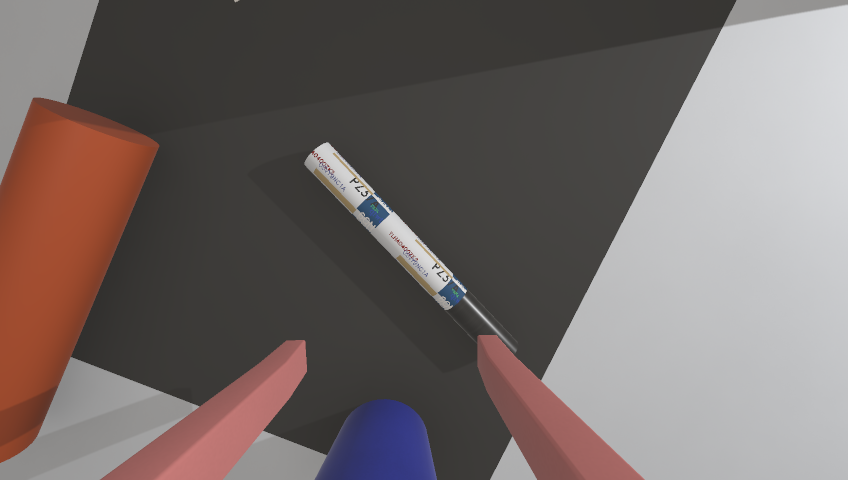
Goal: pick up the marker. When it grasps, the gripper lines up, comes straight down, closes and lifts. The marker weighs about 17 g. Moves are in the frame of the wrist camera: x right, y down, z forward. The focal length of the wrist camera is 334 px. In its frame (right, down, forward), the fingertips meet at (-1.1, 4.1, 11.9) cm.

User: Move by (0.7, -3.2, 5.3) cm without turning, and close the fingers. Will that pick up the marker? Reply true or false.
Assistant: true

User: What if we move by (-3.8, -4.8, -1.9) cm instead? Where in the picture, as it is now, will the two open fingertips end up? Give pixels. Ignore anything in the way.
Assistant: (159, 216) and (363, 212)

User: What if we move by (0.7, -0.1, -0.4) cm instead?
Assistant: (323, 357) and (501, 352)

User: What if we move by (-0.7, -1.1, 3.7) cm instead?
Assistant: (319, 305) and (450, 301)

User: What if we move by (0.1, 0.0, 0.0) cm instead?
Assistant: (310, 356) and (481, 351)

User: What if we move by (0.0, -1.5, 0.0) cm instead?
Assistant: (306, 313) and (477, 309)

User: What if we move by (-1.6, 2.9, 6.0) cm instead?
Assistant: (316, 371) and (430, 368)

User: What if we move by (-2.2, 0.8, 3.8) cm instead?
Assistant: (287, 345) and (417, 341)
